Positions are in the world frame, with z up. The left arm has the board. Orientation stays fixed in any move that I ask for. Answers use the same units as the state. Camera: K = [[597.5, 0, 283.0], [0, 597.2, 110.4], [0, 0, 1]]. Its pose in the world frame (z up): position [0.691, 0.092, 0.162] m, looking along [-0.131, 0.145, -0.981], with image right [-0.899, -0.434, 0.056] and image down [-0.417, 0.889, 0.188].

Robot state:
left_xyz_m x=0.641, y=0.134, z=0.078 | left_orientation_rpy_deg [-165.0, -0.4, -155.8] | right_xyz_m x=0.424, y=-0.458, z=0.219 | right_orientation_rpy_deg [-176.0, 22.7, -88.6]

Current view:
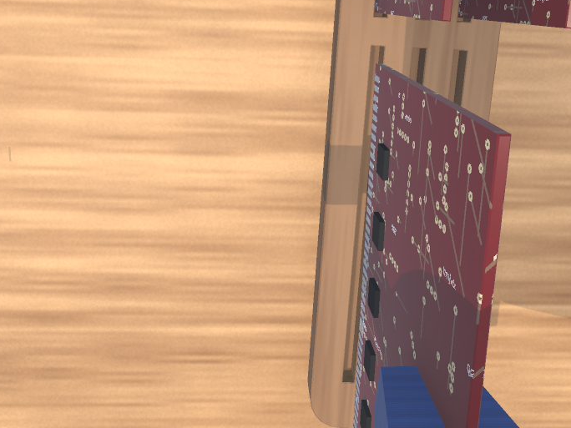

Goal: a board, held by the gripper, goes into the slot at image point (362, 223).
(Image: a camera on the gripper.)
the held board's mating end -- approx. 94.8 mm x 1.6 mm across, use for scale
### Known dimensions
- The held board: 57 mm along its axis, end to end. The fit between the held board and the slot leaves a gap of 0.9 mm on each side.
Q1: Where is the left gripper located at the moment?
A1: x=0.641, y=0.134, z=0.078
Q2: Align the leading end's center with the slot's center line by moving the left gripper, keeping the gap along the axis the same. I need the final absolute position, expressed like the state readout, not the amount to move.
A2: x=0.636, y=0.132, z=0.078
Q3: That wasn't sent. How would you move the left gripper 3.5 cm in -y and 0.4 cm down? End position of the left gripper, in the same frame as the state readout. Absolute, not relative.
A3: x=0.641, y=0.099, z=0.074
